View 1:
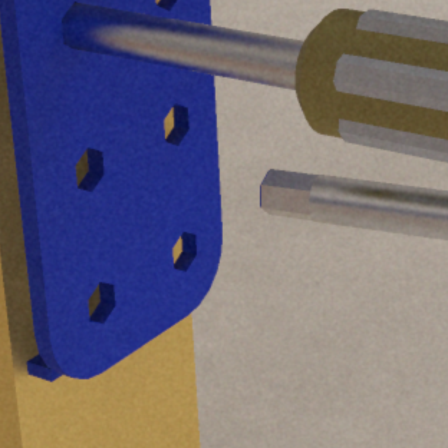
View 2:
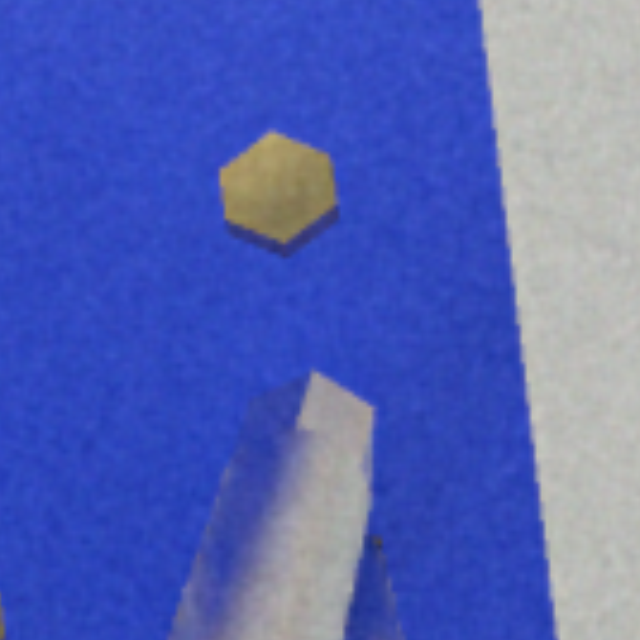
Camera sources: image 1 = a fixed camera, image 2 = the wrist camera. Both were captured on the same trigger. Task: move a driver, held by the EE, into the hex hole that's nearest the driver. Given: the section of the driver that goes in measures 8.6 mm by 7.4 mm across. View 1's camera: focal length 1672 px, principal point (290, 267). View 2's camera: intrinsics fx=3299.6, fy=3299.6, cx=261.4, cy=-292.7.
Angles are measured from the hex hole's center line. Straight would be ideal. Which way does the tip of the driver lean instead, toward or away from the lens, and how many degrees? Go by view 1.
Toward the lens, 8.2°
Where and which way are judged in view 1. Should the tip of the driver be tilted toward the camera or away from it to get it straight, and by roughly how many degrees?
Away from the camera, 8.2°
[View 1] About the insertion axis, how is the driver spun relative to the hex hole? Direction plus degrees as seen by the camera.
CW 8.8°
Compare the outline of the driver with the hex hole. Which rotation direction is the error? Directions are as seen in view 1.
Clockwise
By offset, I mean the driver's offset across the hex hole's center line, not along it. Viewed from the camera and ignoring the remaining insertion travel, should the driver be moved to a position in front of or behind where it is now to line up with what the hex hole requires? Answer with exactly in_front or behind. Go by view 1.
behind
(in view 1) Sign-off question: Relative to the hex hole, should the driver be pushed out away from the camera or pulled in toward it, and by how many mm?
Out away from the camera, 1.0 mm
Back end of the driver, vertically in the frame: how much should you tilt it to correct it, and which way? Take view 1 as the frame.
4.8°, down
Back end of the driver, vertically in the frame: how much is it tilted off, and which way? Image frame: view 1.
4.8°, up
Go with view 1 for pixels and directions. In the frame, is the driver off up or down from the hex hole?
up
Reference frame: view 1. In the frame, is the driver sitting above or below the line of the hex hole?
Above
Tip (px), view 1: (267, 191)
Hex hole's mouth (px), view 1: (90, 169)
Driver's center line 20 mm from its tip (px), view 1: (370, 205)
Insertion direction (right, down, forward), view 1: [-0.84, -0.21, 0.50]
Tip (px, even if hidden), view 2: (312, 435)
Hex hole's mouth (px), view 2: (279, 195)
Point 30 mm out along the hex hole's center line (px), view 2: (305, 321)
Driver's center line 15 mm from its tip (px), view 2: (285, 533)
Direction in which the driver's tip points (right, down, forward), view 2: [0.11, -0.15, 0.98]
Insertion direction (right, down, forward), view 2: [-0.05, -0.12, 0.99]
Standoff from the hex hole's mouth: 41.0 mm
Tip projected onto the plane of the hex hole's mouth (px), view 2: (275, 244)
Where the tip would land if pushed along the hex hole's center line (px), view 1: (90, 151)
